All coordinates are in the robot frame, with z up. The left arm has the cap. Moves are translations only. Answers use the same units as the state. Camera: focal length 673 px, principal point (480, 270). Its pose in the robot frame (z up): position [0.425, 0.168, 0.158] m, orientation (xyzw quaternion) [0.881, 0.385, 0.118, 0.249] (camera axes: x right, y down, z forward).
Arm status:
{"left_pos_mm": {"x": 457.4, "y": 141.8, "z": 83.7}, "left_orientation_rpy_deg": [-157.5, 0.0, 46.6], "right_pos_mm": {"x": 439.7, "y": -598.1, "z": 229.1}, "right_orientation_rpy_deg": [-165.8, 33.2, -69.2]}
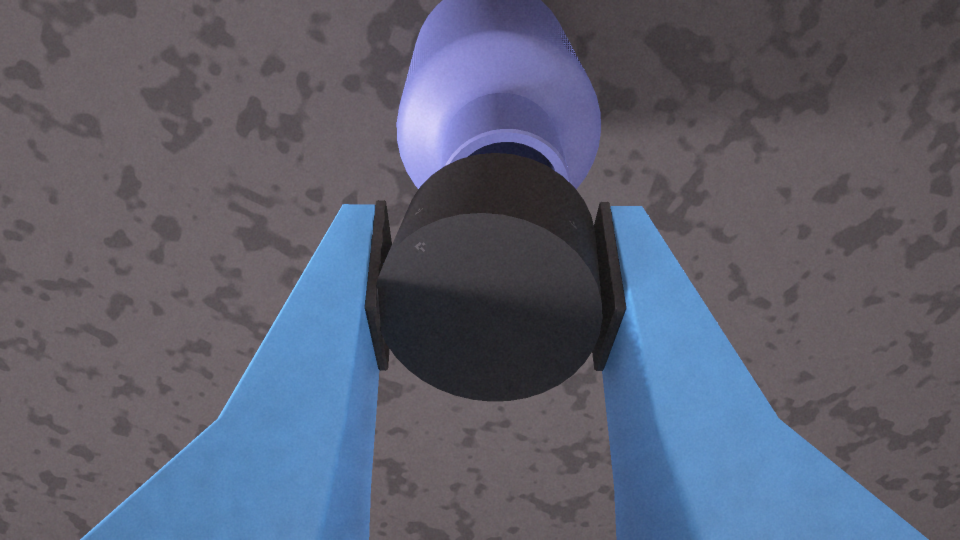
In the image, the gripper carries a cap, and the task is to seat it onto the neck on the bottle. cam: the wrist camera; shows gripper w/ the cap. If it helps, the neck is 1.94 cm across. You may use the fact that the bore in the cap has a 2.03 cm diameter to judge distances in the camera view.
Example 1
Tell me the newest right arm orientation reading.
[-165.8, 33.2, -69.2]
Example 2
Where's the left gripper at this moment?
{"x": 457.4, "y": 141.8, "z": 83.7}
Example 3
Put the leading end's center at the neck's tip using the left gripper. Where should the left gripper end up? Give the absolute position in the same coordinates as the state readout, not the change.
{"x": 458.5, "y": 142.9, "z": 69.2}
